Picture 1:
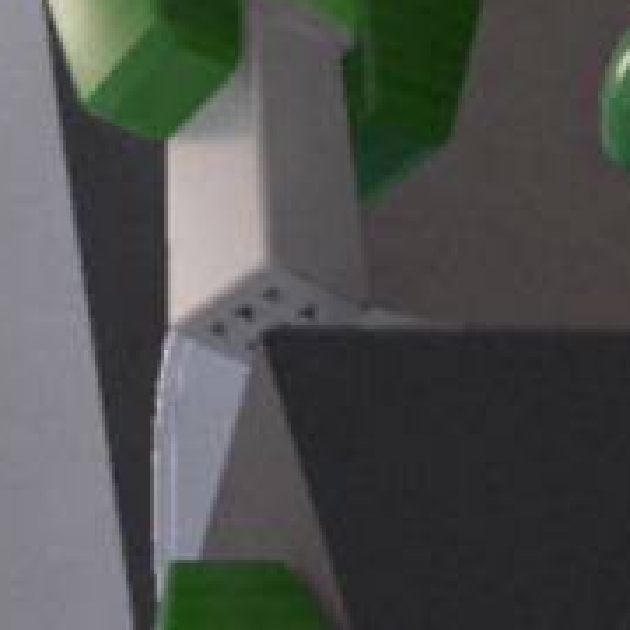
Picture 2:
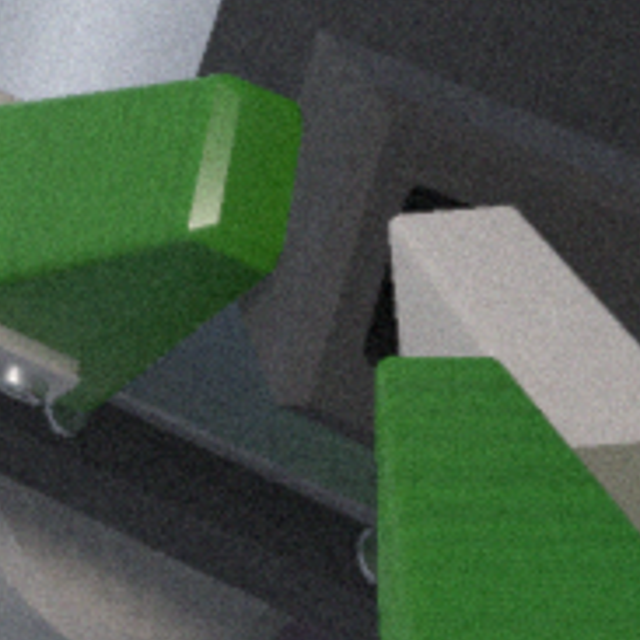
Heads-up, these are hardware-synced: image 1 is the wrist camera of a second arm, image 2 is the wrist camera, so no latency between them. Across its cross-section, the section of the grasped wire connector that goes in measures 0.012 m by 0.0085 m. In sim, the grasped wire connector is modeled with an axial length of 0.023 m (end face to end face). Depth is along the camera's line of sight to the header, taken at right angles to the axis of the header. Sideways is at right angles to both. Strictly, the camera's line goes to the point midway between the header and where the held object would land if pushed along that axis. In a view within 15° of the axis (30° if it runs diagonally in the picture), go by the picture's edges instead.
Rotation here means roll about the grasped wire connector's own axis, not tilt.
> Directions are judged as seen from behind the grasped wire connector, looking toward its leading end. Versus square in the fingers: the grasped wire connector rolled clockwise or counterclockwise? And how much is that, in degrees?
Counterclockwise, 5°

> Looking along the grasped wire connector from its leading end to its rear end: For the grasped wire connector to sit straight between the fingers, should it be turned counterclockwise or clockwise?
Counterclockwise
